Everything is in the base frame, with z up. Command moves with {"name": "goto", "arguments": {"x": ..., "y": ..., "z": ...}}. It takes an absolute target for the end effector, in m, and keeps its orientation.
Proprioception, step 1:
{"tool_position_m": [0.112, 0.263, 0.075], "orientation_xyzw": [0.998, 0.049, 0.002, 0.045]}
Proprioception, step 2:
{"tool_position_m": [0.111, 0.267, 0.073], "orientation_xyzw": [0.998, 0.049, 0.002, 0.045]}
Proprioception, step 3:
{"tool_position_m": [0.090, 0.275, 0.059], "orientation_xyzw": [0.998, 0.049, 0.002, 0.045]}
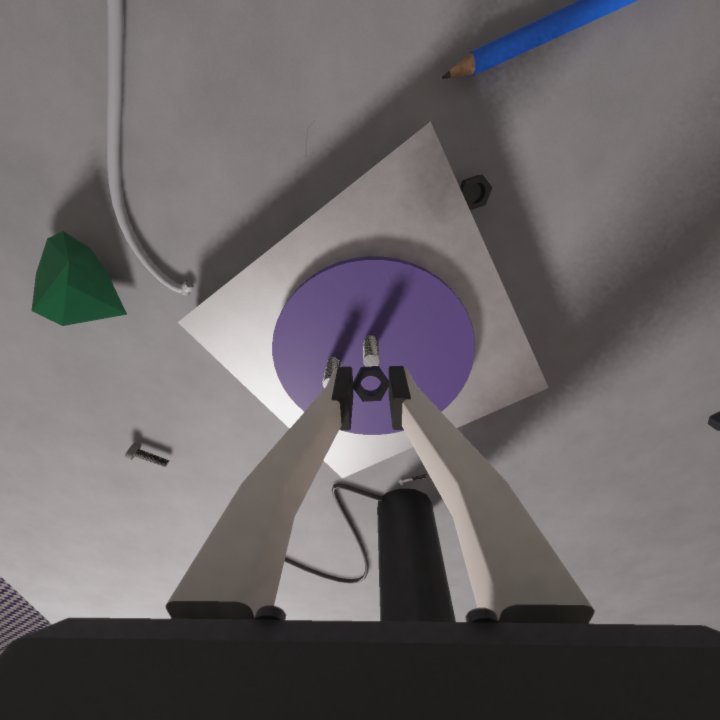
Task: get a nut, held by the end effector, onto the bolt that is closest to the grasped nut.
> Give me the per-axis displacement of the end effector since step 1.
[-0.022, 0.012, -0.016]

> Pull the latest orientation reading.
[0.998, 0.049, 0.002, 0.045]

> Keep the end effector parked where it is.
{"name": "goto", "arguments": {"x": 0.090, "y": 0.275, "z": 0.059}}
